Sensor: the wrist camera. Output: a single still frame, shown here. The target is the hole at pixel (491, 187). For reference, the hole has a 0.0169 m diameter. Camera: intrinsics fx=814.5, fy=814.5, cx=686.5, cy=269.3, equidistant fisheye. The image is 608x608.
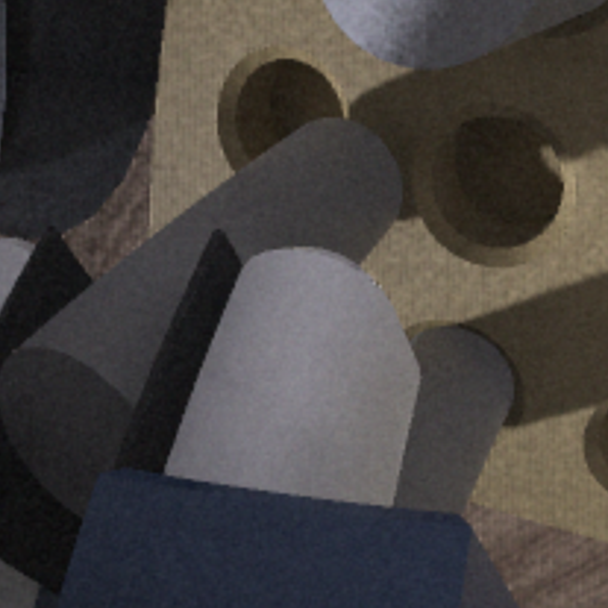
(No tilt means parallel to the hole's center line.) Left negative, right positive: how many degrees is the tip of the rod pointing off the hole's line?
-2°
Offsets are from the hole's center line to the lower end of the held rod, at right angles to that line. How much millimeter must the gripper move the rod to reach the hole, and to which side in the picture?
18 mm to the right
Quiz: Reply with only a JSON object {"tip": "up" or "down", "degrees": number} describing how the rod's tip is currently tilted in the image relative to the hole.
{"tip": "up", "degrees": 5}
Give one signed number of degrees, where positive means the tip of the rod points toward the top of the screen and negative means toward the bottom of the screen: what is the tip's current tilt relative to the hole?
5
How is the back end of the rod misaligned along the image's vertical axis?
Tilted down
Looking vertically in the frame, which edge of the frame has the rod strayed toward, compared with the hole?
The top edge
